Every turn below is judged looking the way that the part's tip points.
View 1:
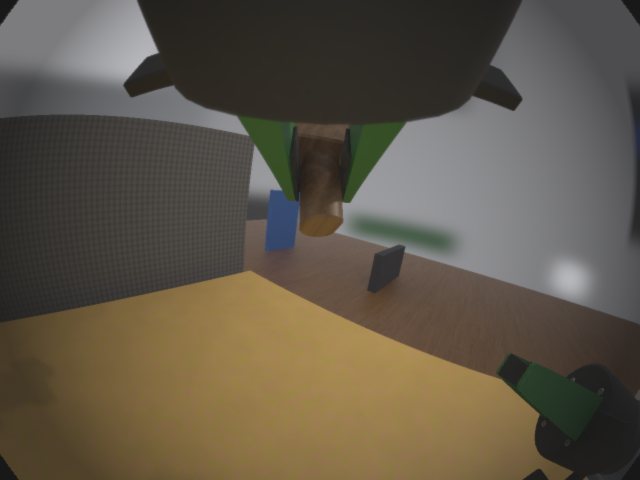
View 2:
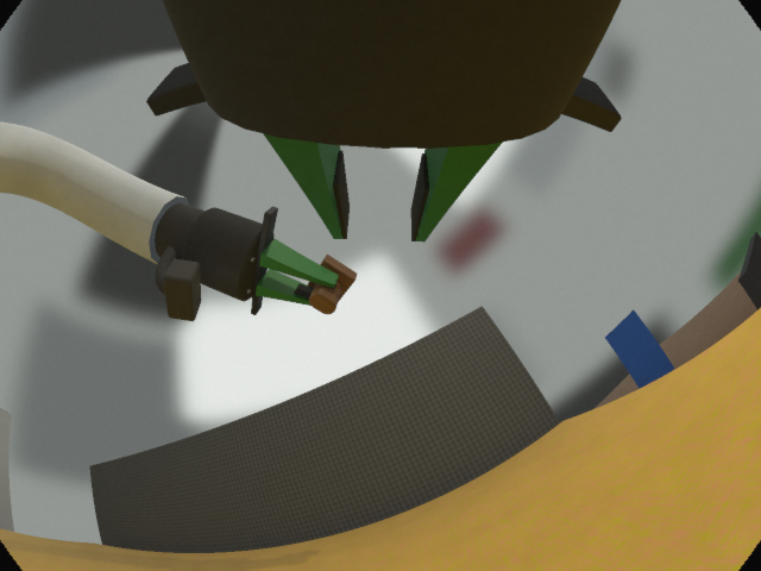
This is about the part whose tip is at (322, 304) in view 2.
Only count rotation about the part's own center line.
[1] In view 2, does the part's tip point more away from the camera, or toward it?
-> Toward

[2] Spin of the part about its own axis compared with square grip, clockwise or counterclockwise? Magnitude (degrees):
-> 15° counterclockwise

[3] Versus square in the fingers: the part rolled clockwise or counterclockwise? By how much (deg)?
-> 15° counterclockwise
